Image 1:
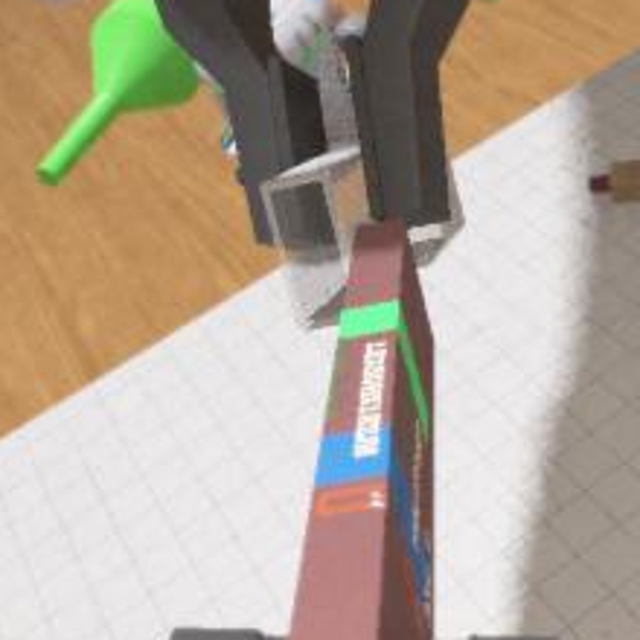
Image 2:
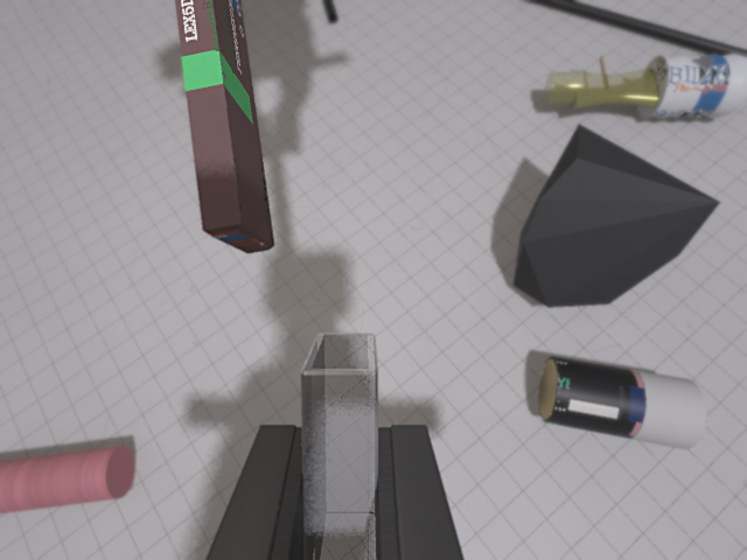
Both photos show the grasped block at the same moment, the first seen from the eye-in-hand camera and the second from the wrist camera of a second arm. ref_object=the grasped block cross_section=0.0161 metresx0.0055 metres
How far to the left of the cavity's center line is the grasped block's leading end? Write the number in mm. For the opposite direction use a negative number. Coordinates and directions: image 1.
-15.5
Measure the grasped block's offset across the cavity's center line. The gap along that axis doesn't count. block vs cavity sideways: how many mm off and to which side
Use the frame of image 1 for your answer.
15.5 mm, right
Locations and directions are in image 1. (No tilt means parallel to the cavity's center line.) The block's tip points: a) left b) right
a
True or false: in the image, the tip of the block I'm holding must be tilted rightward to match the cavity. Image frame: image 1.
True
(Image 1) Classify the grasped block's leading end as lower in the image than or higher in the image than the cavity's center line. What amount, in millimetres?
Higher, 1.3 mm
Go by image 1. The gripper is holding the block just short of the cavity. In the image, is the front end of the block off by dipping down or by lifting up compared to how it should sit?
up
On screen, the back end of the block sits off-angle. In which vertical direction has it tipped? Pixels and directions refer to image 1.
Down
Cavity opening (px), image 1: (312, 252)
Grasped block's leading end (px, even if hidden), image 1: (396, 281)
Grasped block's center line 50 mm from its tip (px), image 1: (374, 586)
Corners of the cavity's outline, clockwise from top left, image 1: (268, 192), (320, 180), (355, 312), (303, 322)
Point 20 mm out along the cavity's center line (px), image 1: (256, 292)
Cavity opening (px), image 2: (343, 349)
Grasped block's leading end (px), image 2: (243, 244)
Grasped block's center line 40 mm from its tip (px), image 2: (212, 6)
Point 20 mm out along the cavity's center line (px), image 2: (342, 216)
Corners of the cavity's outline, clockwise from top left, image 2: (324, 334), (367, 334), (368, 368), (311, 368)
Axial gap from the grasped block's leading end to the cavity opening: 15.8 mm
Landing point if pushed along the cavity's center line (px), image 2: (247, 344)
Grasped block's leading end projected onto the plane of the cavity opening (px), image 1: (427, 250)
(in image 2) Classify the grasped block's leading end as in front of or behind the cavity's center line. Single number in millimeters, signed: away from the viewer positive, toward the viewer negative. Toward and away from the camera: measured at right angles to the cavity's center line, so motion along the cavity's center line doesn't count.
5.1
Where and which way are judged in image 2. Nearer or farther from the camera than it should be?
farther
